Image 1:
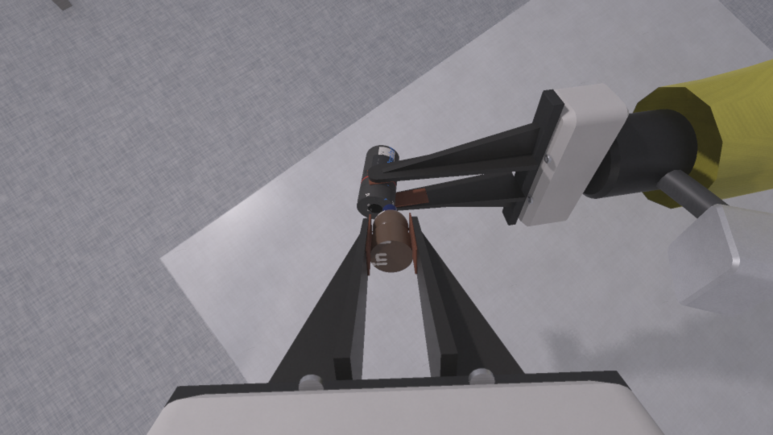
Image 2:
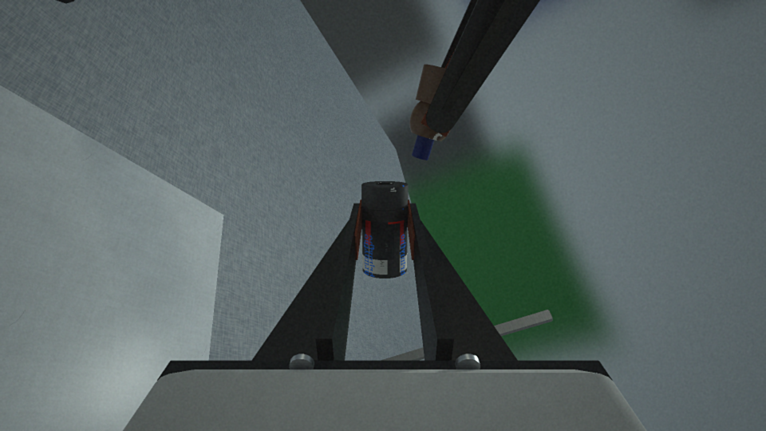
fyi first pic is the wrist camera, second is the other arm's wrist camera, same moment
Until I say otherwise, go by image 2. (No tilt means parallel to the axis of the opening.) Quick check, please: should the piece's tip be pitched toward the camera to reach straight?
Yes
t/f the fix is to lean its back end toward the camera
false
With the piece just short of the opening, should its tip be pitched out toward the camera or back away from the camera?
Out toward the camera
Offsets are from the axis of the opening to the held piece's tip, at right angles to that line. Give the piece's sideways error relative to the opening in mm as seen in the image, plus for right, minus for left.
+15.0 mm
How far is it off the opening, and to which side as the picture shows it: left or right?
15.0 mm to the right
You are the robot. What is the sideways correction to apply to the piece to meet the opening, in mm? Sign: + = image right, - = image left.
-15.0 mm
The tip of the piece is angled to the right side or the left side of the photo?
It is angled to the left side.
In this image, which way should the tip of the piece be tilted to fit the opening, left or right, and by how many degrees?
Right, 16 degrees
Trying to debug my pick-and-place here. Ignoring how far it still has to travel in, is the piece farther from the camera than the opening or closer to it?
Closer
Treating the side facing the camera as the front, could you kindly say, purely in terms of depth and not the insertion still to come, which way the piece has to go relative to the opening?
Toward the back
